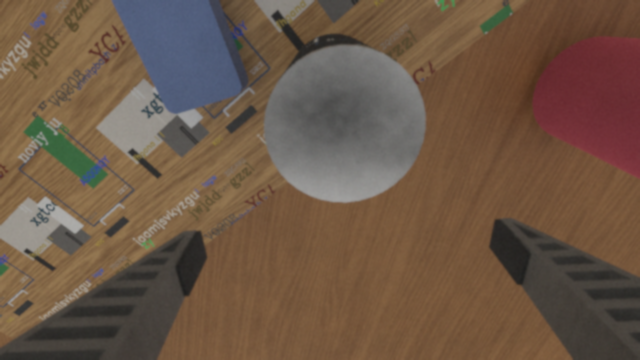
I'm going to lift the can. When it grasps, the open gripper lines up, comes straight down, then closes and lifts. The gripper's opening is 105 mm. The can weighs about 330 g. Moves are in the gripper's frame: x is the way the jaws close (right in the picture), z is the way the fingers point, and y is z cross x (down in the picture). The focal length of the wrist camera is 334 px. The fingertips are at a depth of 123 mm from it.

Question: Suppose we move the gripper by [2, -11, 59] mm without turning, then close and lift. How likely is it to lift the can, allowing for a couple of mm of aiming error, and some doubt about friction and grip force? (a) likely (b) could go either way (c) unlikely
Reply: b

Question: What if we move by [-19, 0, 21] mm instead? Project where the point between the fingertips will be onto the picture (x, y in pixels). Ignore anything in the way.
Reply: [298, 211]

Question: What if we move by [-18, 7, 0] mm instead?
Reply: [300, 256]

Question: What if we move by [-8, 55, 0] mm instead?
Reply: [330, 342]

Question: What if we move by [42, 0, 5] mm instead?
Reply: [457, 227]
